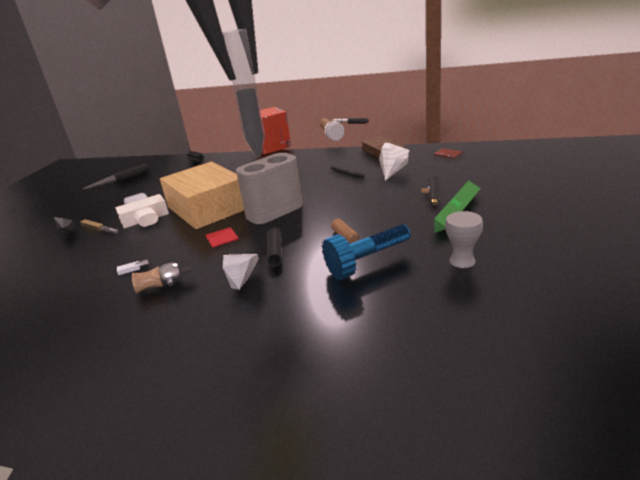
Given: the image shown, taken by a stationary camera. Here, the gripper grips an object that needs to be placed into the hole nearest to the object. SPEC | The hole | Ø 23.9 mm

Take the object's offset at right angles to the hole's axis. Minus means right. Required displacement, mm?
6 mm

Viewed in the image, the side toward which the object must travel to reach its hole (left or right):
Left

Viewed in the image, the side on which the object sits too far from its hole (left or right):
Right
